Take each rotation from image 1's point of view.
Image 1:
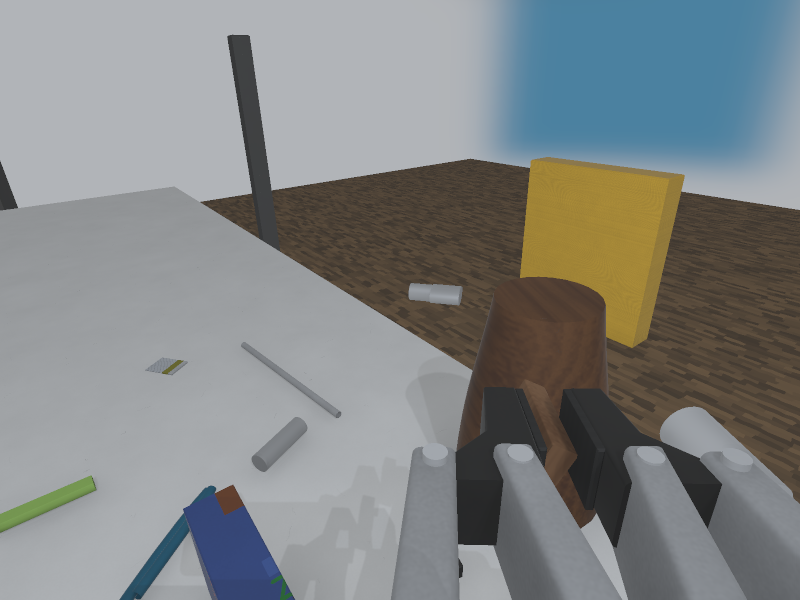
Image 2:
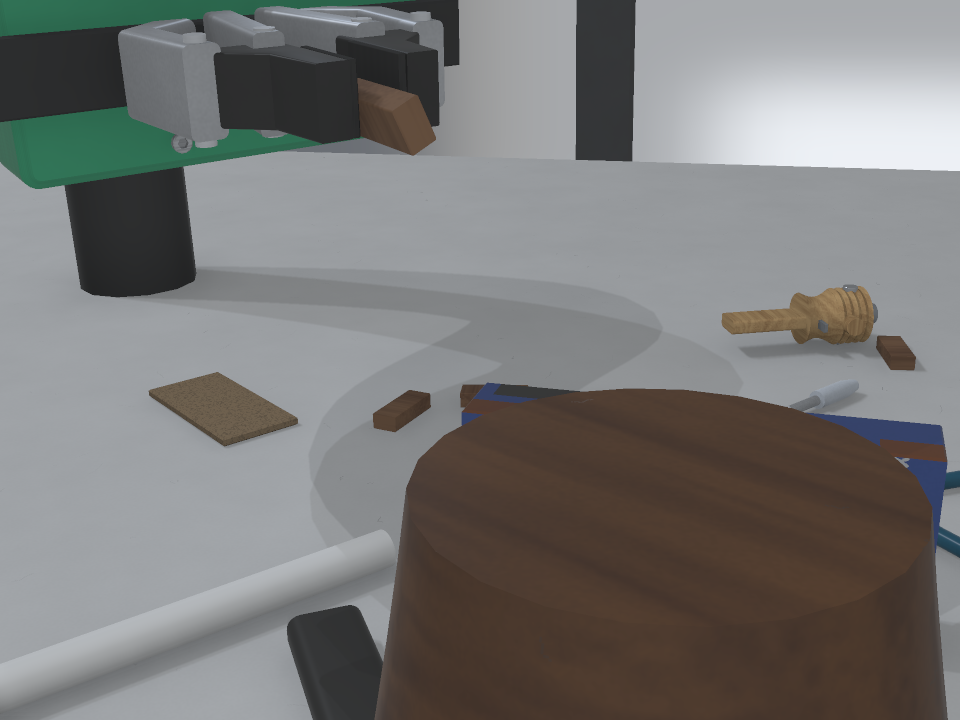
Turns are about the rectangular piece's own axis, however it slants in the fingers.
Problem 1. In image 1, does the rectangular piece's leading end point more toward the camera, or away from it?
Away
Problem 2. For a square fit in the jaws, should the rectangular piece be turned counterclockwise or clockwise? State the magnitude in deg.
24.3° counterclockwise
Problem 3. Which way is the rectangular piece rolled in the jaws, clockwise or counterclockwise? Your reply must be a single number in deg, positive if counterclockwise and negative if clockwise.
-24.3
